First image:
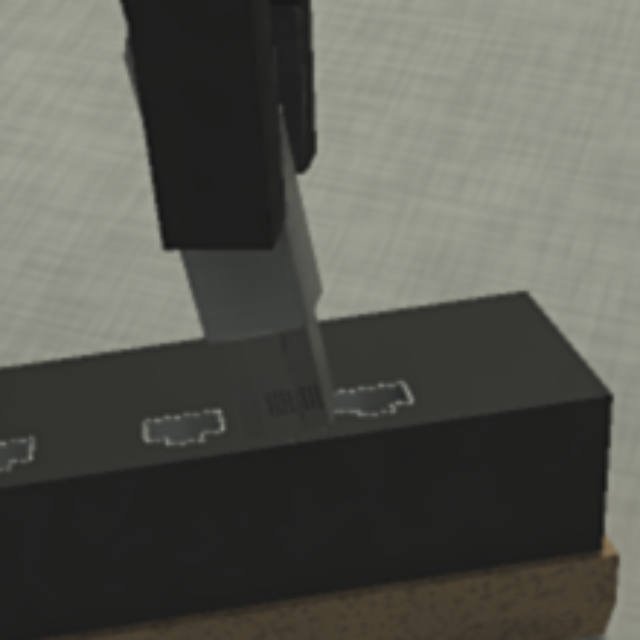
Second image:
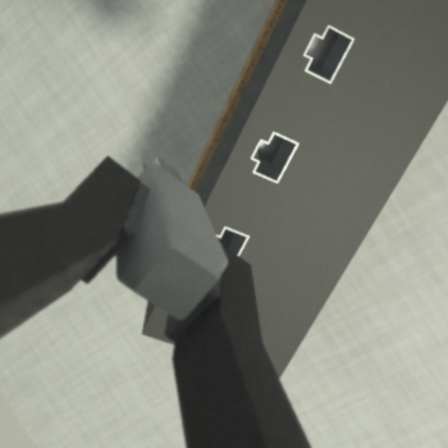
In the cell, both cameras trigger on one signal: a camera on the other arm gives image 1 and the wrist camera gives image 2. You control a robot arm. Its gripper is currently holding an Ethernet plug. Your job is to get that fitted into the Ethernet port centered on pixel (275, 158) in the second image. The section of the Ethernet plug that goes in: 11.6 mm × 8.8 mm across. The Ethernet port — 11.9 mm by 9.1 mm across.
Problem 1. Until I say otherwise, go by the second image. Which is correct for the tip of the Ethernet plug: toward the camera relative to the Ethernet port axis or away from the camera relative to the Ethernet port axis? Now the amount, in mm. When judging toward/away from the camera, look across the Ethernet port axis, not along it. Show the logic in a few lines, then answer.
The second image: tip at [153, 182], Ethernet port at [275, 158]
The first image: tip at [293, 425], Ethernet port at [183, 426]
Let g be the gap along the axis, d the offset away from the second image's camera, and s the offset to the right in the second image
s ≈ -31.7 mm
In the second image it looks -3.6 mm out along the axis: 0.34 g + 0.9 d + 0.28 s = -3.6
In the first image it looks -2.2 mm out along the axis: 0.9 g + 0.19 d + 0.4 s = -2.2
Solving: g = 11.3 mm, d = 1.6 mm
Final answer: Away, 1.6 mm

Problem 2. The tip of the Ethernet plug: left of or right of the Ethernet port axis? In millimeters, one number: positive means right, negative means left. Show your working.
Tip at [153, 182], Ethernet port at [275, 158]
Gap along the axis ≈ 11.2 mm
Pushed straight in, it lands at [157, 166]
Its miss has a component of 118.9 px left
Scale that way ≈ 3.76 px/mm
Offset = 118.9 / 3.76 = 31.6 mm
Final answer: -31.6

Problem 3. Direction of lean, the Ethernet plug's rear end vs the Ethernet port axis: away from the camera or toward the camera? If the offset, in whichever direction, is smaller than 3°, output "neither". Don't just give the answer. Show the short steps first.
Tip at [153, 182]
50 mm back along its center line: [173, 271]
If it were straight, that would be at [126, 291]
The difference has a component of 16.0 px toward the camera
At about 5.18 px/mm, that's 16.0 / 5.18 = 3.1 mm
Its rear end leans asin(3.1 / 50) = 4° that way, so its tip points away from the camera
Final answer: Toward

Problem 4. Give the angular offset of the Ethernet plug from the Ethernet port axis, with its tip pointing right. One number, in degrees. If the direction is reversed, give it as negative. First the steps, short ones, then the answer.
Tip at [153, 182]
50 mm back along its center line: [173, 271]
If it were straight, that would be at [126, 291]
The difference has a component of 48.9 px right
At about 6.09 px/mm, that's 48.9 / 6.09 = 8.0 mm
Its rear end leans asin(8.0 / 50) = 9° that way, so its tip points left
Final answer: -9

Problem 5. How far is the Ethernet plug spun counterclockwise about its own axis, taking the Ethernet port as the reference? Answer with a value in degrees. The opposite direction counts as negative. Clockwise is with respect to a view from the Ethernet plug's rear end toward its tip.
-16

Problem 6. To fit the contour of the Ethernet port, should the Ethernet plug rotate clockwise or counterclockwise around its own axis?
Counterclockwise
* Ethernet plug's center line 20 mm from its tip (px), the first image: [256, 281]
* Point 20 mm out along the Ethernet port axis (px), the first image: [162, 306]
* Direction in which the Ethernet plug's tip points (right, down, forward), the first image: [0.24, 0.84, 0.49]
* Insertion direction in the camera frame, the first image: [0.10, 0.81, 0.58]
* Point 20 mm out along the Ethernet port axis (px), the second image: [284, 185]
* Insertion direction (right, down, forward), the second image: [-0.12, -0.38, 0.92]
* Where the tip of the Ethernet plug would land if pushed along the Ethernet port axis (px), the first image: [301, 496]

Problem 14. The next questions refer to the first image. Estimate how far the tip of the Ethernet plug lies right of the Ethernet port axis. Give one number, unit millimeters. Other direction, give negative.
+16.2

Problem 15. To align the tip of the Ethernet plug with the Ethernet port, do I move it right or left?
Left
